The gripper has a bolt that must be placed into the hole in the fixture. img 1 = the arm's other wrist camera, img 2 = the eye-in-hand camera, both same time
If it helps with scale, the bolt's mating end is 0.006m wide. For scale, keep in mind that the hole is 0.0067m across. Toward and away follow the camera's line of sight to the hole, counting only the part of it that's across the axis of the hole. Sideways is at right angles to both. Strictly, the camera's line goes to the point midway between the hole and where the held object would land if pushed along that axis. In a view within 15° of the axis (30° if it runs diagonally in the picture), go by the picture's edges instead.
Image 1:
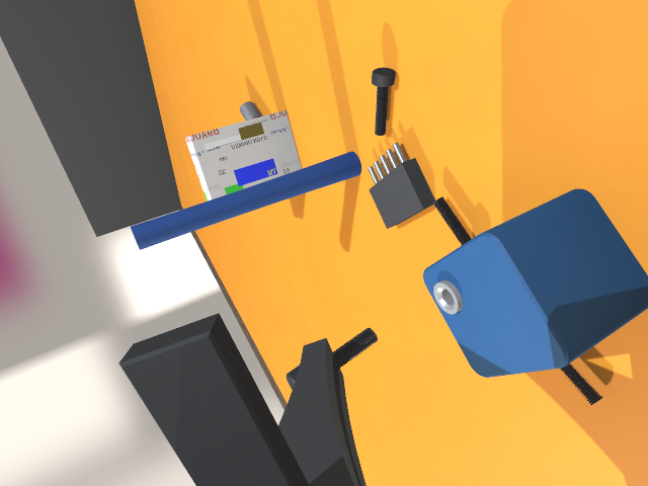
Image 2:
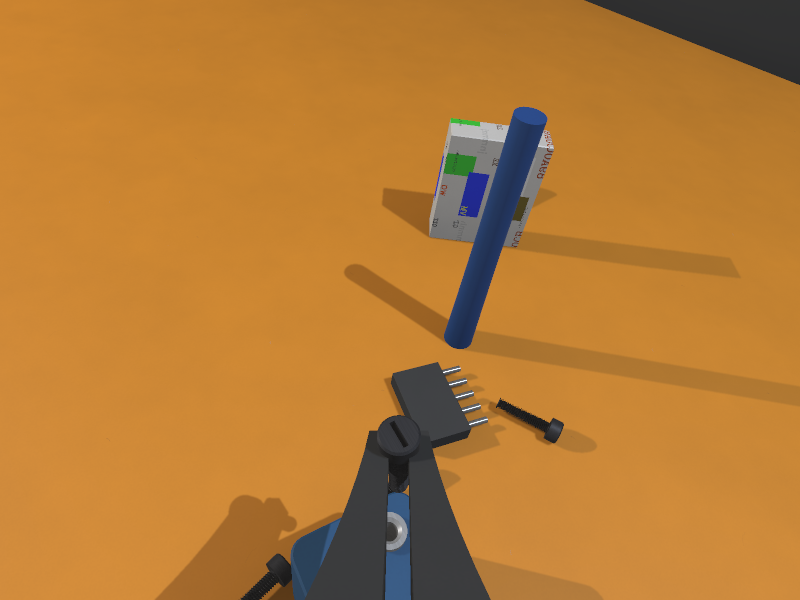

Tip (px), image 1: (372, 334)
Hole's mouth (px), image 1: (445, 298)
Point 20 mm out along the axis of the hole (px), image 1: (403, 320)
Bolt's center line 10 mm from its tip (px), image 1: (350, 350)
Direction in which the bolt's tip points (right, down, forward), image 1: [0.80, -0.46, 0.38]
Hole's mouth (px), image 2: (388, 530)
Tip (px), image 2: (398, 483)
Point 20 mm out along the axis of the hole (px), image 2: (395, 507)
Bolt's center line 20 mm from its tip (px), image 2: (398, 455)
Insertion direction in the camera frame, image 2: [-0.12, 0.67, 0.74]
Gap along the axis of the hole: 32 mm
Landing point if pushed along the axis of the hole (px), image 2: (387, 522)
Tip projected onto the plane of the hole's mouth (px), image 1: (441, 298)
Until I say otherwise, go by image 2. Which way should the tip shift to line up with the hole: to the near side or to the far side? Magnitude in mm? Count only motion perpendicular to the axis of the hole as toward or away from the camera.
Near side, 2 mm
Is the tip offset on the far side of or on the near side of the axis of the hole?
Far side
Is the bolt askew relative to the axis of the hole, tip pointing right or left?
Right
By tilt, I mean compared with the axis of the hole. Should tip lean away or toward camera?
toward
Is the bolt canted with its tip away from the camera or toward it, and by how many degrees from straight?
Tip away from the camera, 4°
